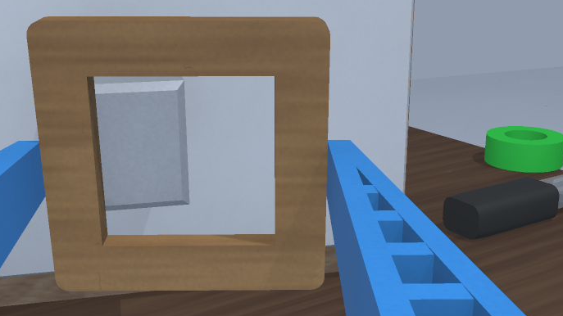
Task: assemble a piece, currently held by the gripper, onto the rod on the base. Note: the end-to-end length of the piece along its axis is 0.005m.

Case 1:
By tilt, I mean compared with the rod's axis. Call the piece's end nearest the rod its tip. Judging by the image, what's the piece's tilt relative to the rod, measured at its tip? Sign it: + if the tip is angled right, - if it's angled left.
12°
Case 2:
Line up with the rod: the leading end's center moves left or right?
Left
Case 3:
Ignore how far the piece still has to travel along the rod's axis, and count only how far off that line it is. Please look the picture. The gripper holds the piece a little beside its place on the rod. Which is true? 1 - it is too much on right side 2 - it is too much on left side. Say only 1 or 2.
1
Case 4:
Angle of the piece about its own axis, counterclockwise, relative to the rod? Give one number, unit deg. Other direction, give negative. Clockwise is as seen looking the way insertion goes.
0
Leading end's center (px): [187, 155]
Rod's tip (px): [121, 150]
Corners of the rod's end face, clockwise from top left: [56, 95], [177, 90], [182, 200], [67, 209]
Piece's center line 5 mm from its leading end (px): [185, 164]
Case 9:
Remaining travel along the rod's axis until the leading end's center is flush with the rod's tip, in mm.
Can't tell exactly from nearly end-on: about 1 to 17 mm. A look from the side would help.
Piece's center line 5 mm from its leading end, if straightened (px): [191, 162]
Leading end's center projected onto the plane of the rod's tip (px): [182, 142]
